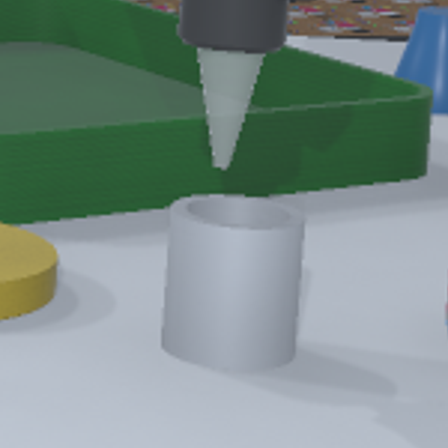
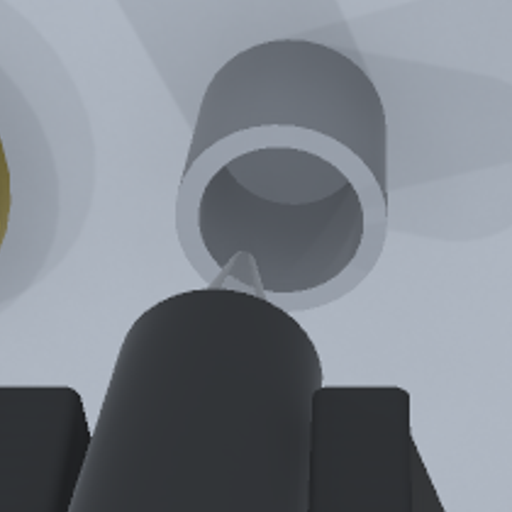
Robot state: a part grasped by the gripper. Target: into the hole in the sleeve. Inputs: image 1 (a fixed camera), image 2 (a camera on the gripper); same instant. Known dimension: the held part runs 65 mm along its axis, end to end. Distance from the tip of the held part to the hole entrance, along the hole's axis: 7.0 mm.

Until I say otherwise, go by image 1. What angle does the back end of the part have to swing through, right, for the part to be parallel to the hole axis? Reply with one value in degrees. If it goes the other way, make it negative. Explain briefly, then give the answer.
Tip at (221, 166)
20 mm back along its center line: (231, 45)
If it were straight, that would be at (230, 46)
The difference has a component of 0.6 px right
At about 6.14 px/mm, that's 0.6 / 6.14 = 0.1 mm
Its back end leans asin(0.1 / 20) = 0° that way
Answer: 0
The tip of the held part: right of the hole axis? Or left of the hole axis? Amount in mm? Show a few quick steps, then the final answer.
Tip at (221, 166), hole at (238, 211)
Gap along the axis ≈ 7.0 mm
Pushed straight in, it lands at (218, 208)
Its miss has a component of 20.2 px left
Scale that way ≈ 6.12 px/mm
Offset = 20.2 / 6.12 = 3.3 mm
Answer: left, 3.3 mm
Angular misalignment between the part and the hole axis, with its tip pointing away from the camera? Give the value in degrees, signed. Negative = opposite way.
-2
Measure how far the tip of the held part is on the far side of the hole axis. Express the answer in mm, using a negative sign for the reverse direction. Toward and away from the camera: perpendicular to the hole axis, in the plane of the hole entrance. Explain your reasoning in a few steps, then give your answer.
Image 1: tip at (221, 166), hole at (238, 211)
Image 2: tip at (243, 261), hole at (281, 222)
Let g be the gap along the axis, d the offset away from image 1's camera, and s the offset to the right in image 1
s ≈ -3.3 mm
In image 1 it looks 7.0 mm out along the axis: 0.97 g + 0.24 d = 7.0
In image 2 it looks 4.3 mm out along the axis: 0.48 g - 0.72 d - 0.5 s = 4.3
Solving: g = 7.0 mm, d = 1.0 mm
Answer: 1.0
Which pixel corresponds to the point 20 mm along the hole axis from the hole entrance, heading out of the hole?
(247, 91)
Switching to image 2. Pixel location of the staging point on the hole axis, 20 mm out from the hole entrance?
(268, 327)
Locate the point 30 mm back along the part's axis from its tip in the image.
(208, 438)
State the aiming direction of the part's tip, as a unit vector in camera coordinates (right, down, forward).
[0.01, -0.51, 0.86]
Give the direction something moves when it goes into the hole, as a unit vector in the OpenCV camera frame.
[0.00, -0.54, 0.84]
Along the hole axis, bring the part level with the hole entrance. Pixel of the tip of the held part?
(248, 227)
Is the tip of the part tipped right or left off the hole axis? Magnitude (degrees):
right, 1°
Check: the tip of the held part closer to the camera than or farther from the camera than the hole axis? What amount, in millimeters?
farther, 1.2 mm
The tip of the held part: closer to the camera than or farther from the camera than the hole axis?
farther
